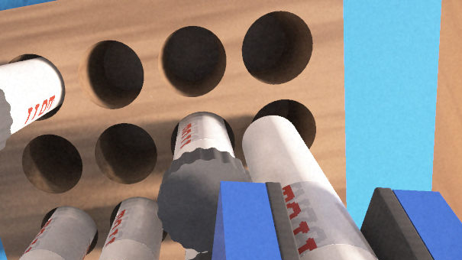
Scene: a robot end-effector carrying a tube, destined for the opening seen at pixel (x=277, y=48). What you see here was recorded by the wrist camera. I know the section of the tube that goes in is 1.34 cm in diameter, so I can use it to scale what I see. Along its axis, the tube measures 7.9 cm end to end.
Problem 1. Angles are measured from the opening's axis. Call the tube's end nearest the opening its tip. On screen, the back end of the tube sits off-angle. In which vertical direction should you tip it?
Up
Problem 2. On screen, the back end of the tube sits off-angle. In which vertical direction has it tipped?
Down
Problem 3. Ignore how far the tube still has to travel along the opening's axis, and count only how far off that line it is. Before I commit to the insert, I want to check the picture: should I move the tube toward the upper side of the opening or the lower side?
Move it toward the upper side in the picture.
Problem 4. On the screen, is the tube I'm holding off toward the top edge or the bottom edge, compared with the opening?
bottom
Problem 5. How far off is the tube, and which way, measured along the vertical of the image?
21.4 mm toward the bottom
